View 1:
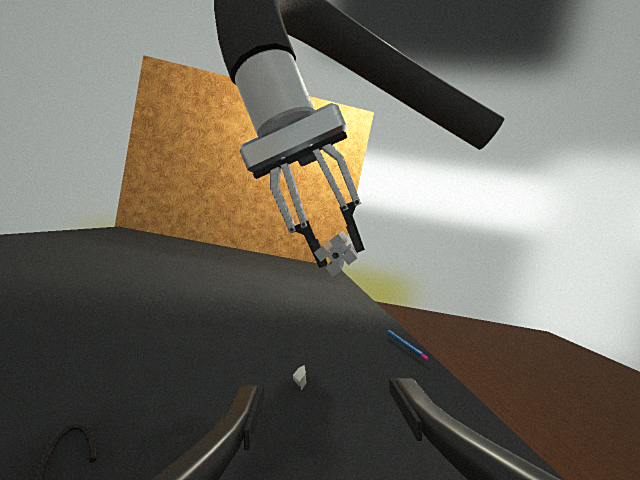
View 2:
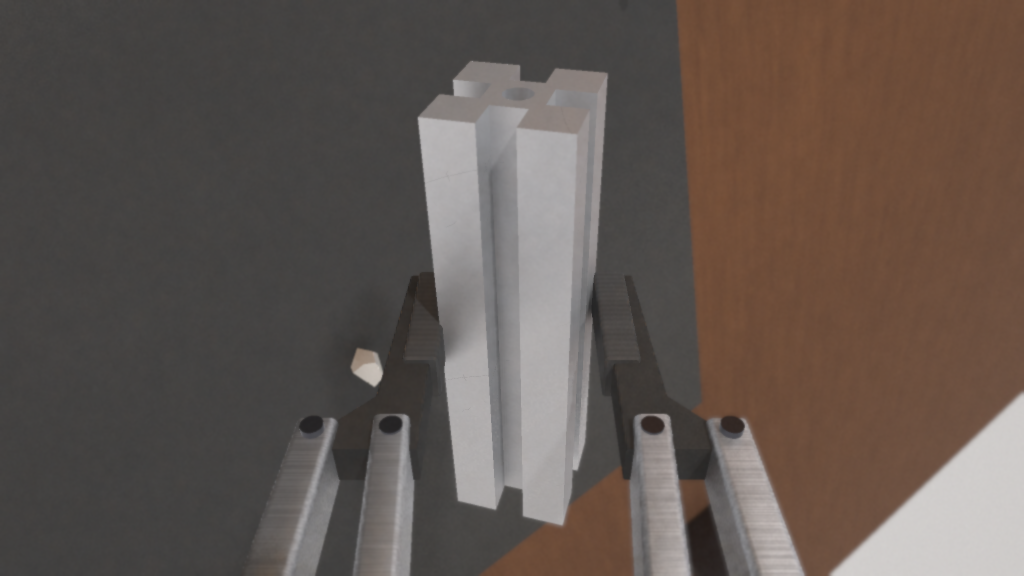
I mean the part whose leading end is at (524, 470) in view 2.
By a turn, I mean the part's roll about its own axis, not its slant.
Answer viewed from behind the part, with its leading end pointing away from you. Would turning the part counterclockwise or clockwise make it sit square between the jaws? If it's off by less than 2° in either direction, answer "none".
Counterclockwise

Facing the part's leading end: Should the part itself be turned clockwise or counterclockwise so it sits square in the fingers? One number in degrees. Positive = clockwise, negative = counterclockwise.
16

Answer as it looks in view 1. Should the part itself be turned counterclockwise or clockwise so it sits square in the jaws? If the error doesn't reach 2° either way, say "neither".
Clockwise

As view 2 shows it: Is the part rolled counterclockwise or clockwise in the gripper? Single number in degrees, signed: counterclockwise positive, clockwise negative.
-16
